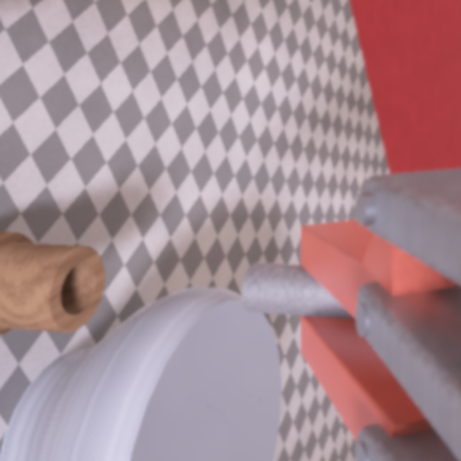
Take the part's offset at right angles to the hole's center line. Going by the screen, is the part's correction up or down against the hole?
The correction is down on the screen.

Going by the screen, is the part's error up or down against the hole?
The error is up on the screen.

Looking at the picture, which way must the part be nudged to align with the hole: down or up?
Down

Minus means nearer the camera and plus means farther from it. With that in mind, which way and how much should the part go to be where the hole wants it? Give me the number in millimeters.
-3 mm

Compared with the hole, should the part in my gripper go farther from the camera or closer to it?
It should go closer to the camera.

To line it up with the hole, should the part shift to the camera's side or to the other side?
the camera's side
